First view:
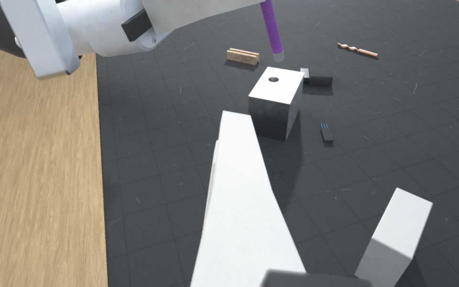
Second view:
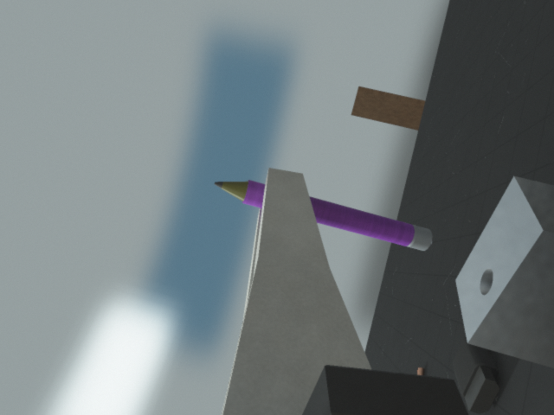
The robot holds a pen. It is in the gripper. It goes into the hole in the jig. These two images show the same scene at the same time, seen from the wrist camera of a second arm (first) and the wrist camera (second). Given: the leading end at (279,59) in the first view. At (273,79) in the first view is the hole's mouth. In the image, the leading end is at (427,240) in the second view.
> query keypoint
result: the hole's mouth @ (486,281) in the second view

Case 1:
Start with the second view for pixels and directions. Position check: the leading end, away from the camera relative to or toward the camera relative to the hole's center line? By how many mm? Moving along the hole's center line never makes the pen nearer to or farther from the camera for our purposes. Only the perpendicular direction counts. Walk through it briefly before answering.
The second view: leading end at (427,240), hole at (486,281)
The first view: leading end at (279,59), hole at (273,79)
Let g be the gap along the axis, d the offset away from the second view's camera, and s the offset downward in the second view
s ≈ -10.1 mm
In the second view it looks 24.2 mm out along the axis: 0.93 g + 0.38 d + 0.01 s = 24.2
In the first view it looks 4.1 mm across the axis (right is positive): 0.93 d - 0.36 s = 4.1
Solving: g = 25.9 mm, d = 0.5 mm
Final answer: 0.5 mm away
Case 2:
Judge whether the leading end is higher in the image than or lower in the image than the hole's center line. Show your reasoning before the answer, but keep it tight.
Leading end at (427,240), hole at (486,281)
Gap along the axis ≈ 26.1 mm
Pushed straight in, it lands at (492,257)
Its miss has a component of 24.9 px up in the image
Scale that way ≈ 2.47 px/mm
Offset = 24.9 / 2.47 = 10.1 mm
Final answer: Higher
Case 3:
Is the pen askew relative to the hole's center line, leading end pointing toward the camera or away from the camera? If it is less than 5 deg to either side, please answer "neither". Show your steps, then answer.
If it were straight, the pen would be seen about 76° from end-on
It's seen about 59° from end-on
Its tail end leans 76 - 59 = 17° toward the camera, so its leading end points away from the camera
Final answer: Away
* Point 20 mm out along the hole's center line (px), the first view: (274,60)
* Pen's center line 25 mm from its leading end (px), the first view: (273,34)
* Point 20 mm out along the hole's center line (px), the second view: (436,268)
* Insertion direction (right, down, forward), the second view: [0.96, 0.25, -0.12]
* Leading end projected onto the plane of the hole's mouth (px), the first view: (277,84)
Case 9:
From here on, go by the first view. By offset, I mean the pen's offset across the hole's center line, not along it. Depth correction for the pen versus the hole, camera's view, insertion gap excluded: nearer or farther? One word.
farther
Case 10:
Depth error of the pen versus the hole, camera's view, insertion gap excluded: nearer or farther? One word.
nearer
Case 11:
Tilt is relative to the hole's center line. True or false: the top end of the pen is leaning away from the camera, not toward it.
False
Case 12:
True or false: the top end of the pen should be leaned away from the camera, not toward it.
True
